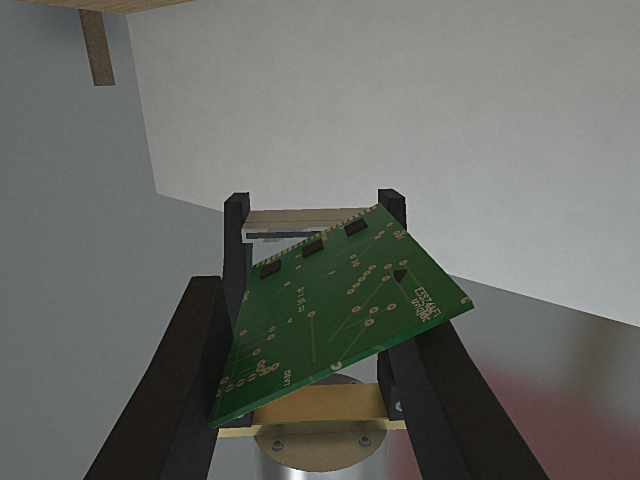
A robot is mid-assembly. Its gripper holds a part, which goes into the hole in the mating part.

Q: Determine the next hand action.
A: Roll the part 26° clockwise, as seen from its tail end. Then push it straight in.
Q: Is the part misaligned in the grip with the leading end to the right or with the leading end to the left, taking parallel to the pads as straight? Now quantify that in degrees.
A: left, 1°
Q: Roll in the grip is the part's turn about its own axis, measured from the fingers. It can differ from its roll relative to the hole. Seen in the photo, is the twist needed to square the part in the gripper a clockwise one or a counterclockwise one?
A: It's a clockwise twist.
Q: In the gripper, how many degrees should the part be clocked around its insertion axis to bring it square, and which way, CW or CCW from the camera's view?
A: 26° CW
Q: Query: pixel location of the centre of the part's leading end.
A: (316,236)
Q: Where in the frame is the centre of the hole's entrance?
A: (316,234)
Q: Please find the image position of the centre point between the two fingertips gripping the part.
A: (309,308)
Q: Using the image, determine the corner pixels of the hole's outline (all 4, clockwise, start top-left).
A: (245,233), (386,229), (386,235), (246,239)
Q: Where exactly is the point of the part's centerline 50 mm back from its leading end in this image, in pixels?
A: (327,308)
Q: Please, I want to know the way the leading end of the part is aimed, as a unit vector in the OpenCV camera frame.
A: [-0.05, -0.31, 0.95]
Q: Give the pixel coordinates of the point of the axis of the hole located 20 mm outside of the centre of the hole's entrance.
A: (318,256)
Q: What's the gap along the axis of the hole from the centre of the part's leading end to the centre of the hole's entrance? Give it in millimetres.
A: 3 mm
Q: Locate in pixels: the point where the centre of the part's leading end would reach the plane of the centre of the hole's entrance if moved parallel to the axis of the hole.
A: (316,233)
